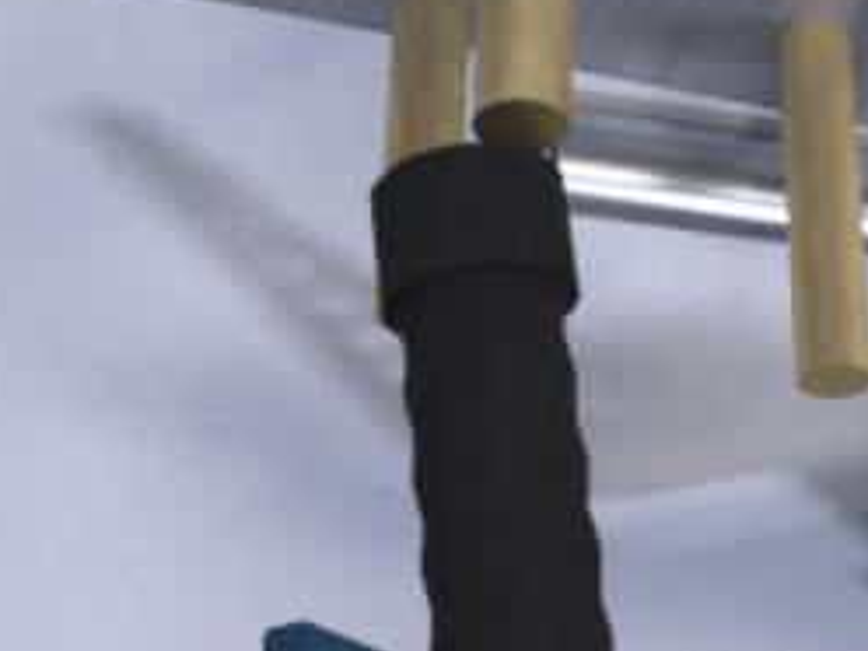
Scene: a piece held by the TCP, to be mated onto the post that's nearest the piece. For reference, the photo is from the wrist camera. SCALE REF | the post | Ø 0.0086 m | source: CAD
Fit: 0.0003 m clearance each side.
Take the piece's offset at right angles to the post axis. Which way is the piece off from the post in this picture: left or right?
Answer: left
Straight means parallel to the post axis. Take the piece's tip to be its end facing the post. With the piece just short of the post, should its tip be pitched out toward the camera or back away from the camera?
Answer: Back away from the camera
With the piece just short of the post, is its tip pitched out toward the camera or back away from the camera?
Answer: Out toward the camera
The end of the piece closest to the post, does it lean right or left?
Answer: It leans left.
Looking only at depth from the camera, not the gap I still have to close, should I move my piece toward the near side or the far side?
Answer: Toward the near side.
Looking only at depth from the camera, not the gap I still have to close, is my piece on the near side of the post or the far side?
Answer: It's on the far side.
